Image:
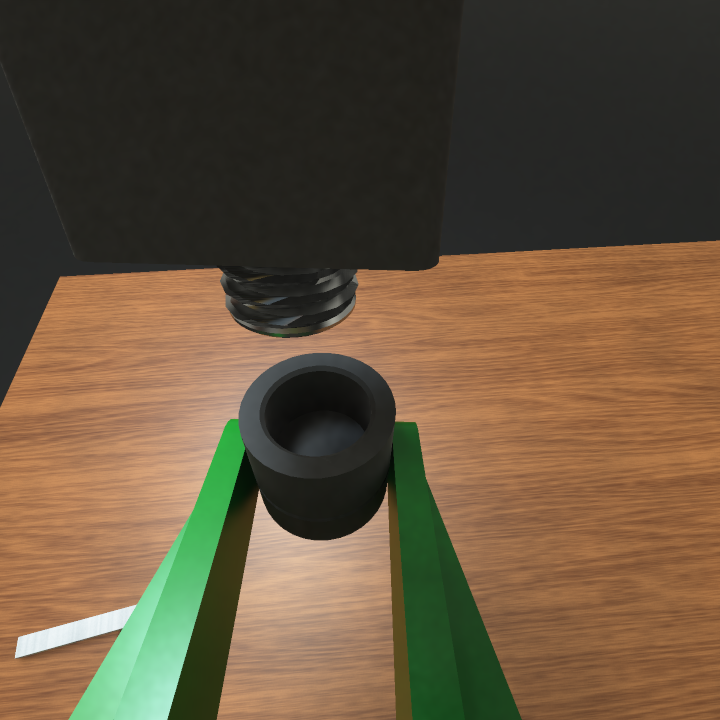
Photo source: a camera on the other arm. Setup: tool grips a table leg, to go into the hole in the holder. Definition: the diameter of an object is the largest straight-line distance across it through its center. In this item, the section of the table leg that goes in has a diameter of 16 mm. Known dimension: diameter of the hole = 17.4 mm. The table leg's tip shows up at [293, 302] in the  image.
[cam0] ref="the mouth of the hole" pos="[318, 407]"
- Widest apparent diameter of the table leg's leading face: 119 px
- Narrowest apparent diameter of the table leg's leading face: 63 px
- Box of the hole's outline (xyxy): [264, 368, 371, 453]
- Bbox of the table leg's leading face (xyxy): [233, 274, 352, 337]
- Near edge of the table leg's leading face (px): [296, 337]
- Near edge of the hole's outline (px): [323, 453]
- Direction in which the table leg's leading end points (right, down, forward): [-0.02, 0.77, 0.64]
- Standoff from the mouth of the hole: 21.9 mm
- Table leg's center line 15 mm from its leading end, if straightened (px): [278, 178]
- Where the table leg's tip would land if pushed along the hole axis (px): [307, 411]

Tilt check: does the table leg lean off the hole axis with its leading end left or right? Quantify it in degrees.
Left, 1°

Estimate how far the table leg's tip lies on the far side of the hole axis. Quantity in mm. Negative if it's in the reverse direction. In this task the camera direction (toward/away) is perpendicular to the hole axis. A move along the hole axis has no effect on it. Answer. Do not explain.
-0.6

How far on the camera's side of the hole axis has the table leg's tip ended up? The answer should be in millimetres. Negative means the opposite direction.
0.6

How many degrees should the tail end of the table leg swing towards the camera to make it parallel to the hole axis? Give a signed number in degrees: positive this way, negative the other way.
6

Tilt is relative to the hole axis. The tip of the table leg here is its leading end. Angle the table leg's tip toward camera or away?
away
